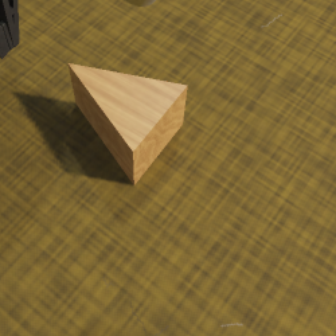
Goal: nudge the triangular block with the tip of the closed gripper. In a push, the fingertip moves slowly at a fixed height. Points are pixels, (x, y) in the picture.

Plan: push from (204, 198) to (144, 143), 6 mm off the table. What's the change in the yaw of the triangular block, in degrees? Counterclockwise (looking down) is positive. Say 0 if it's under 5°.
0
